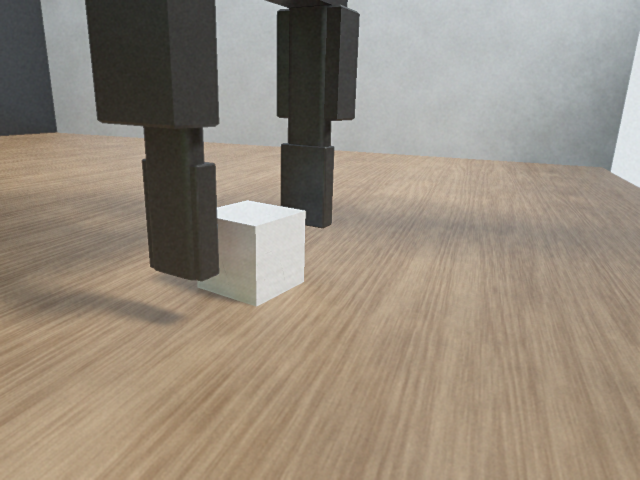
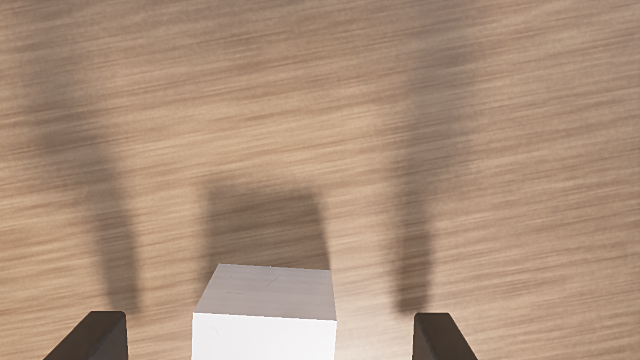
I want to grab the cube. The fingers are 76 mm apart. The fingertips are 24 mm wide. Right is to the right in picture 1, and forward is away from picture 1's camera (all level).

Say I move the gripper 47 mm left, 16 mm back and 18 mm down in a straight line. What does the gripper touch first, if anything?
The cube
